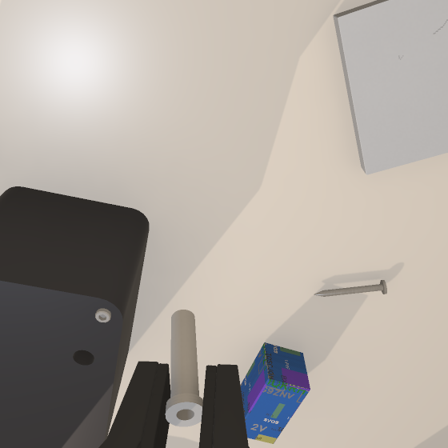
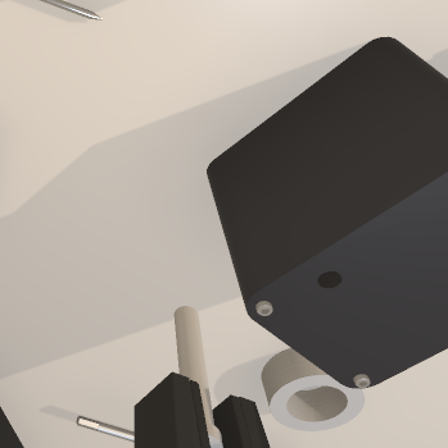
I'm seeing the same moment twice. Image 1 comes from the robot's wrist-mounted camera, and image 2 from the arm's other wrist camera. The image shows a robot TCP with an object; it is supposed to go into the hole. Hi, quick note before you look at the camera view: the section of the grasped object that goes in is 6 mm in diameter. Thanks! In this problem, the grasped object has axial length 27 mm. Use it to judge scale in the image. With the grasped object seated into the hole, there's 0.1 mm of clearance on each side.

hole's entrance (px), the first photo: (83, 357)
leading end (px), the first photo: (183, 318)
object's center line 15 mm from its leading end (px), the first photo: (184, 367)
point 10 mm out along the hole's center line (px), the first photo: (73, 386)
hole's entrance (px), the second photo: (329, 279)
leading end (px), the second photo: (186, 315)
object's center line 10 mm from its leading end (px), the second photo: (191, 357)
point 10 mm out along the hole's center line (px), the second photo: (349, 319)
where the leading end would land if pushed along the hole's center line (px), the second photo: (181, 287)
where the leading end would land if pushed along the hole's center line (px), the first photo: (185, 299)

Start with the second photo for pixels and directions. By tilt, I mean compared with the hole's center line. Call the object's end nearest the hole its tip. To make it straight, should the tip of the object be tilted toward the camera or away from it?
The tip should be tilted 6° toward the camera.

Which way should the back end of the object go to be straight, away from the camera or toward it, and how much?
Away from the camera, 6 degrees.

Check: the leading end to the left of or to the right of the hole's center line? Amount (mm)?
37 mm left

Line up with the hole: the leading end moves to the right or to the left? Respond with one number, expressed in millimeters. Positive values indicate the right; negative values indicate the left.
37

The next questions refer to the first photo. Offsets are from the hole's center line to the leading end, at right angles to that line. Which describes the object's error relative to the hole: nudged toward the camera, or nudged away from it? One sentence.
It's nudged toward the camera.

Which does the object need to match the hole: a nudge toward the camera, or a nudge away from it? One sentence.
It needs a nudge away from the camera.

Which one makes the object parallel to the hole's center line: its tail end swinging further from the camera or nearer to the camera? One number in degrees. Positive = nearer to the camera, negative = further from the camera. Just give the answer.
1
